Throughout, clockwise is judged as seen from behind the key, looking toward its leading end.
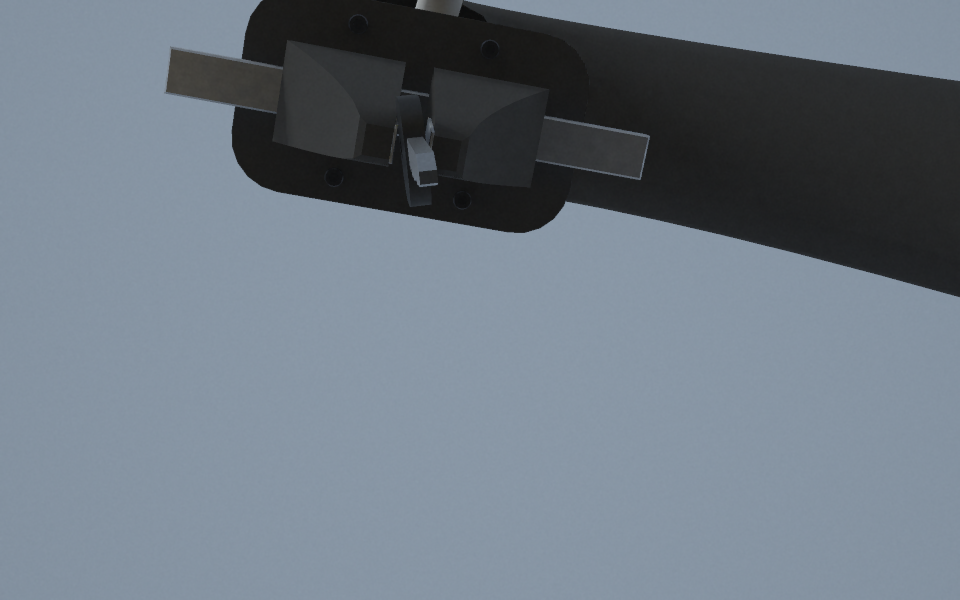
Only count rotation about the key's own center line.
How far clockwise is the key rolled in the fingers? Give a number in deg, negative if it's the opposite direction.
16
